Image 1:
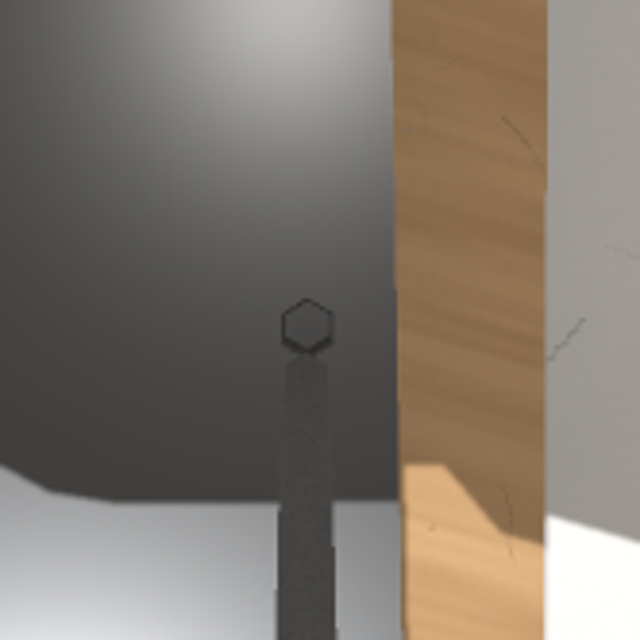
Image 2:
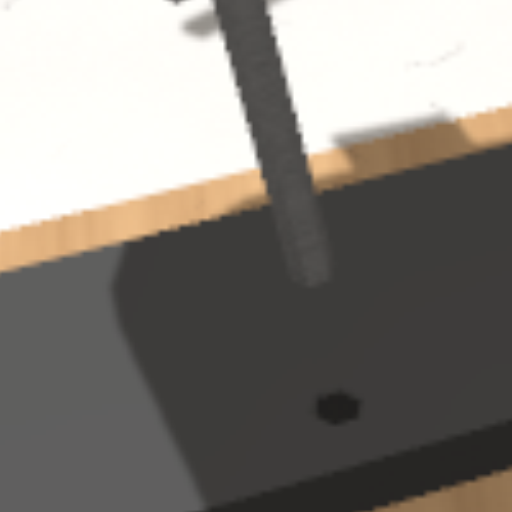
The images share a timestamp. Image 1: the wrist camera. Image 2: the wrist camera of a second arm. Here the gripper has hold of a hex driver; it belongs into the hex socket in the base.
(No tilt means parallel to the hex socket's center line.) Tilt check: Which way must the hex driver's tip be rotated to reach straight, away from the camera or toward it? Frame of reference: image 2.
The tip must be rotated 3° toward the camera.
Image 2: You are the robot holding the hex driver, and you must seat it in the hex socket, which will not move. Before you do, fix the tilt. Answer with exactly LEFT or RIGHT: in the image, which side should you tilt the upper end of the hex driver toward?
RIGHT
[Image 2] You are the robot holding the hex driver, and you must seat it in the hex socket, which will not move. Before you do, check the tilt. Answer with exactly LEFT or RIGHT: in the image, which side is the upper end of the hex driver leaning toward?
LEFT
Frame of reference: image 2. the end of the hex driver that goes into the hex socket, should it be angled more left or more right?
left
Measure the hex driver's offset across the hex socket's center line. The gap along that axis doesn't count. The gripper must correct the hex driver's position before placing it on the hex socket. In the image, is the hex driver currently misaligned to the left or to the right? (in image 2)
To the left
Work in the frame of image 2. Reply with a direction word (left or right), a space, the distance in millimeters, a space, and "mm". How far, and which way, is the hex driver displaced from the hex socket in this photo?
left 2 mm
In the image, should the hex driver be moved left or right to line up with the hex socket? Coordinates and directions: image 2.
Right
